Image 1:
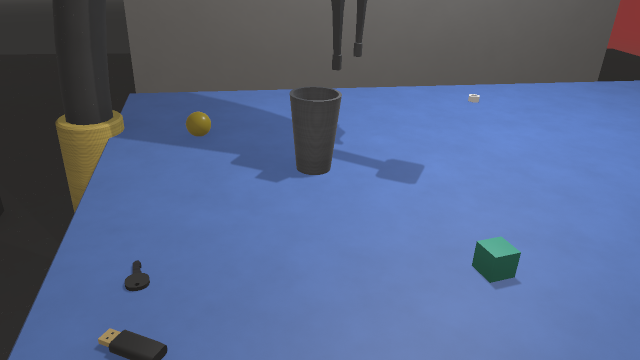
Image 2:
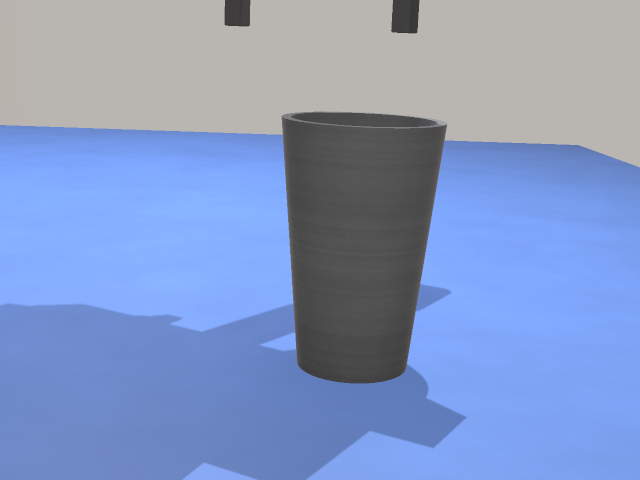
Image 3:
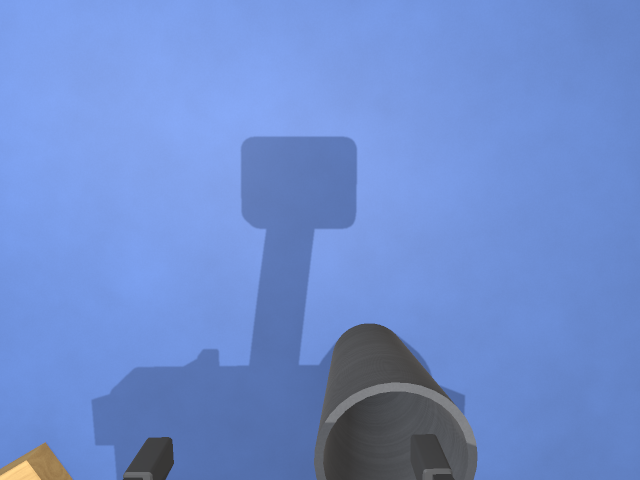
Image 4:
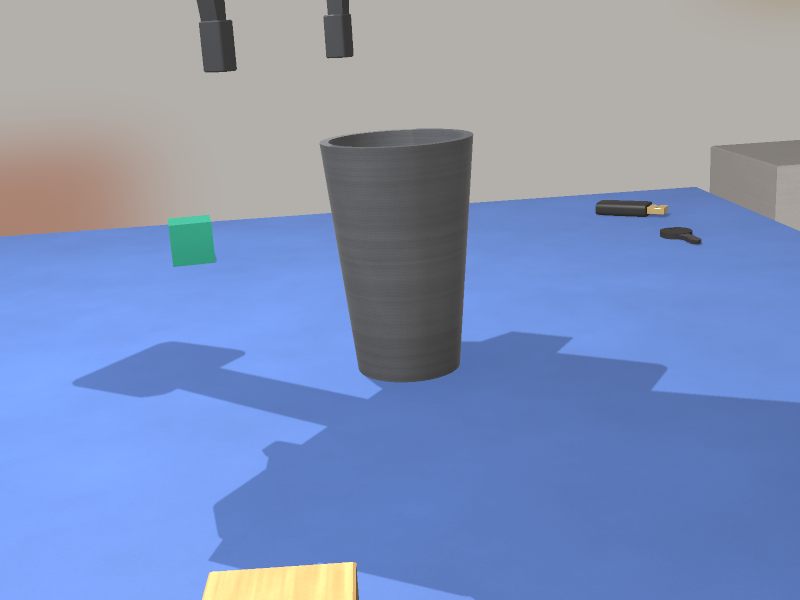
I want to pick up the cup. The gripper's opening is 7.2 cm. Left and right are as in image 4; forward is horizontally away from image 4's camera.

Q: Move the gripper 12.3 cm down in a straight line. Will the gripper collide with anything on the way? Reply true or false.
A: true
